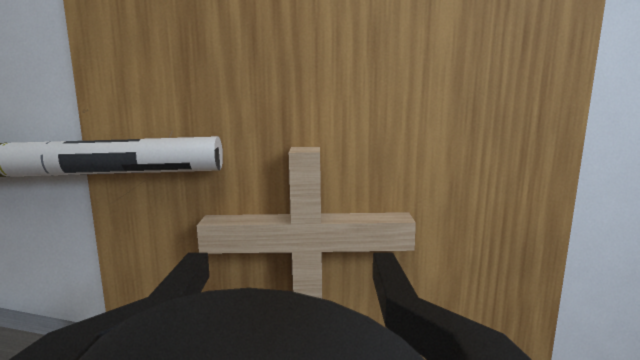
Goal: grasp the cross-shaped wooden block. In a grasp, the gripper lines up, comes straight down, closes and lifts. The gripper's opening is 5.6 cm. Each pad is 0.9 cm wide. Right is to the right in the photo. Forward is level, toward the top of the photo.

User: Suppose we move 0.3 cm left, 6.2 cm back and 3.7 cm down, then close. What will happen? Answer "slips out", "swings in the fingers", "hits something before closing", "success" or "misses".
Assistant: misses

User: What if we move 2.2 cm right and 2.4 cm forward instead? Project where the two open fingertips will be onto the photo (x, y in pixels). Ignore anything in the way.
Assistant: (270, 198) and (440, 198)

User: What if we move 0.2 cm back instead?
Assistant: (209, 270) and (372, 270)

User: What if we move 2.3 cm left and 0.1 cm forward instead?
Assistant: (142, 262) and (306, 262)

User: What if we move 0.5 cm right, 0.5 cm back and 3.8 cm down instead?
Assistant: (244, 238) and (374, 238)
